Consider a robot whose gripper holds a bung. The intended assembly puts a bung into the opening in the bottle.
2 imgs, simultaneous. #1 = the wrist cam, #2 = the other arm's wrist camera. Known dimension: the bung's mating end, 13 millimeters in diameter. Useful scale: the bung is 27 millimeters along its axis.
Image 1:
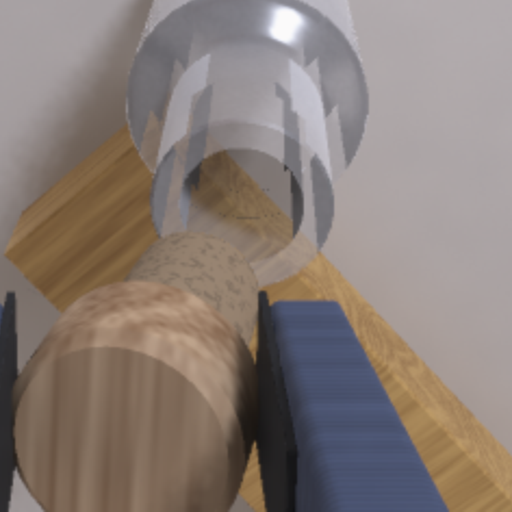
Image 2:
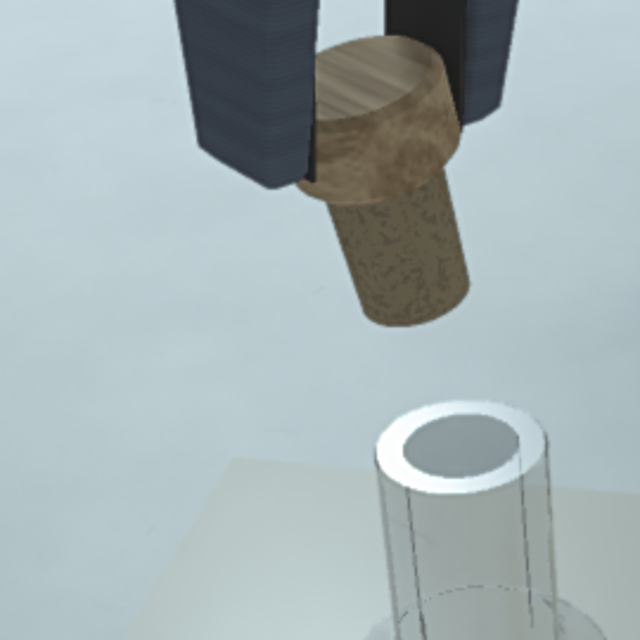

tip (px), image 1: (195, 293)
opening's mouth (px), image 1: (241, 206)
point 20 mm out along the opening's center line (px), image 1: (237, 294)
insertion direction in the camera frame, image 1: [0.10, -0.25, 0.96]
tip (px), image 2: (415, 294)
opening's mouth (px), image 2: (460, 445)
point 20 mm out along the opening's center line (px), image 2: (447, 293)
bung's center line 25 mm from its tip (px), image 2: (359, 94)
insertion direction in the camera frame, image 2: [0.11, 0.79, 0.60]
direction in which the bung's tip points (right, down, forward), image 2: [0.25, 0.73, 0.63]
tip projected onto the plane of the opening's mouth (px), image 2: (431, 457)
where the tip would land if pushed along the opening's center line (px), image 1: (206, 199)
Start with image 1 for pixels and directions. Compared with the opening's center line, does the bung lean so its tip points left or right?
right
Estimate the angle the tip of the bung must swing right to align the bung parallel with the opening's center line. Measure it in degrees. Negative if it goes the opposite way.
-9
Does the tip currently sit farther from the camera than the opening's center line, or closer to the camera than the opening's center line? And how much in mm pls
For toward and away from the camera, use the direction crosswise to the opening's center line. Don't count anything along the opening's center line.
0 mm
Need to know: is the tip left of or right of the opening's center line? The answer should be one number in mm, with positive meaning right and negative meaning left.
-4
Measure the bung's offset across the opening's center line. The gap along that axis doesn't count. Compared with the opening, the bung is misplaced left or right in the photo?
Left
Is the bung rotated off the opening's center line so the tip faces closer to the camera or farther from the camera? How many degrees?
farther, 2°
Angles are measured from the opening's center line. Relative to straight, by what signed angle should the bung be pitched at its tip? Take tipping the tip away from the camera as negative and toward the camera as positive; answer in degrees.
+2°
